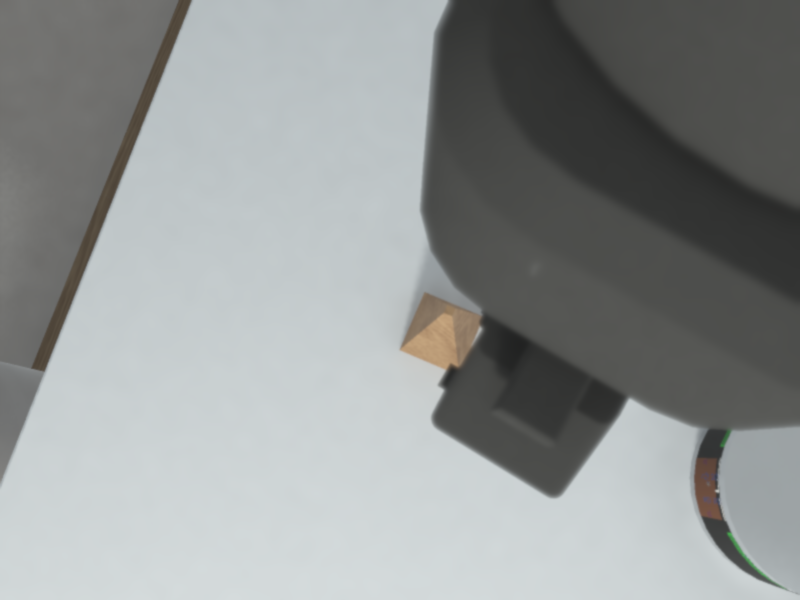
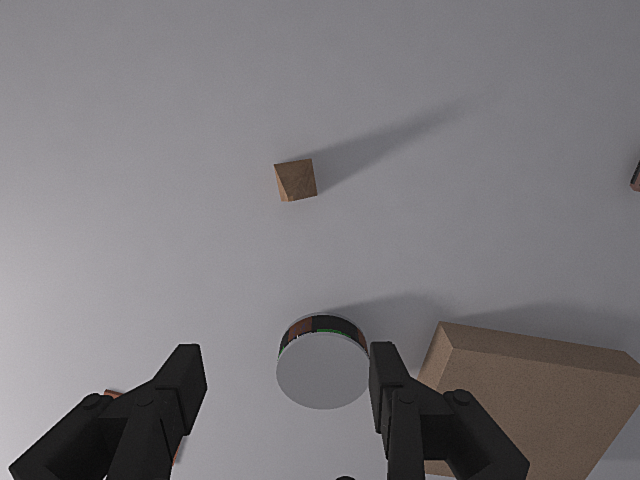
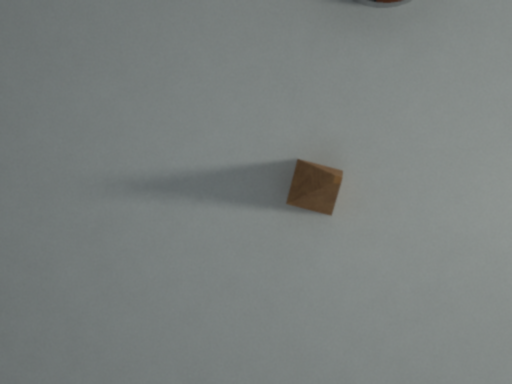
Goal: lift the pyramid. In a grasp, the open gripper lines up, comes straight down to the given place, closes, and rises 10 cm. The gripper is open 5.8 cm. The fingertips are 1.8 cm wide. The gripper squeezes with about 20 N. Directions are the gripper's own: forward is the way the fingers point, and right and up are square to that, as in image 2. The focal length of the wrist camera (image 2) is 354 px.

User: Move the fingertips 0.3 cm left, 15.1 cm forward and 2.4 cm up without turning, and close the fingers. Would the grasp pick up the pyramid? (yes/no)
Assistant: yes

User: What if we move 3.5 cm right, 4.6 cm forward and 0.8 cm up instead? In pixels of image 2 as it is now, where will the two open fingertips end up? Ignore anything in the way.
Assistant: (308, 280) and (434, 278)

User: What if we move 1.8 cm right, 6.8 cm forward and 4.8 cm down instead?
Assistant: (282, 346) and (382, 345)
